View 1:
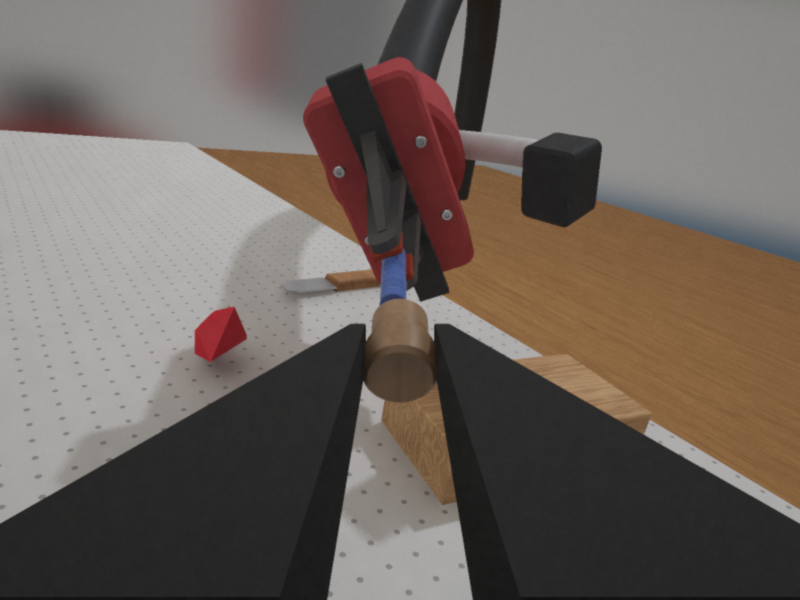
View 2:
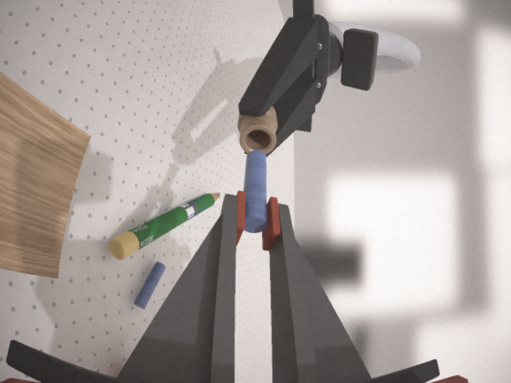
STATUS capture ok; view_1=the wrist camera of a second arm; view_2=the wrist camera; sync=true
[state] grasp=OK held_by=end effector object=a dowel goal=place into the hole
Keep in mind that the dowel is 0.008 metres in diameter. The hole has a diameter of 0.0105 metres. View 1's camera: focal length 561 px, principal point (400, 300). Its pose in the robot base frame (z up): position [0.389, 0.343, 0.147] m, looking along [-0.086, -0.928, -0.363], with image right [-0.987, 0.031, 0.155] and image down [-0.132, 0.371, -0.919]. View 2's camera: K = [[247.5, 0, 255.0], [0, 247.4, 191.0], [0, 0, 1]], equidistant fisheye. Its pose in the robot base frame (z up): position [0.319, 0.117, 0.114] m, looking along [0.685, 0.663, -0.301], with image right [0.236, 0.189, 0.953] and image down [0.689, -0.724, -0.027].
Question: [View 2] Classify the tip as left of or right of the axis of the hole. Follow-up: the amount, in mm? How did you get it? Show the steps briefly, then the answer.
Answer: Tip at (256, 158), hole at (257, 141)
Gap along the axis ≈ 9.1 mm
Pushed straight in, it lands at (256, 145)
Its miss has a component of 1.7 px left
Scale that way ≈ 2.36 px/mm
Offset = 1.7 / 2.36 = 0.7 mm
So: 0.7 mm left
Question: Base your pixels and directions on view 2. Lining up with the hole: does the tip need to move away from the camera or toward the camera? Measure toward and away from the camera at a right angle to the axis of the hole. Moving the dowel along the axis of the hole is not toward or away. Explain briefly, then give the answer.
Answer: View 2: tip at (256, 158), hole at (257, 141)
View 1: tip at (393, 305), hole at (400, 321)
Let g be the gap along the axis, d the offset away from view 2's camera, and s the offset to the right in view 2
s ≈ -0.7 mm
In view 2 it looks 6.7 mm out along the axis: 0.55 g + 0.84 d + 0.01 s = 6.7
In view 1 it looks -2.0 mm across the axis (right is positive): -1.0 d - 0.06 s = -2.0
Solving: g = 9.1 mm, d = 2.0 mm
So: toward
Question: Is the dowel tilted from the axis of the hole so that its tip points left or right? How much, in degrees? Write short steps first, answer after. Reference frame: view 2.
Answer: Tip at (256, 158)
30 mm back along its center line: (254, 217)
If it were straight, that would be at (256, 217)
The difference has a component of 2.8 px left
At about 3.23 px/mm, that's 2.8 / 3.23 = 0.9 mm
Its back end leans asin(0.9 / 30) = 2° that way, so its tip points right
So: 2° right
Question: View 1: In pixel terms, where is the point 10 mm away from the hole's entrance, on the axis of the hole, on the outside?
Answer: (400, 301)
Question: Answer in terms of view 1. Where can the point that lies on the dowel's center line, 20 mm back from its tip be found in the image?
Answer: (393, 273)
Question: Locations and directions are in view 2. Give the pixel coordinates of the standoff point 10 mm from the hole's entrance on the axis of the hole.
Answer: (258, 155)
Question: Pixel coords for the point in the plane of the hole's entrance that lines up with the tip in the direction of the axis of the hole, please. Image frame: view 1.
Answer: (392, 323)
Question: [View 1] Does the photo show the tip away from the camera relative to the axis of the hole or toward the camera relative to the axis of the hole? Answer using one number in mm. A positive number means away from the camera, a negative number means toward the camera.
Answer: 0.9
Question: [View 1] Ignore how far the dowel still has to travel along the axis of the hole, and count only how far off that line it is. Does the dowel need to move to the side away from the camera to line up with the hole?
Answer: No
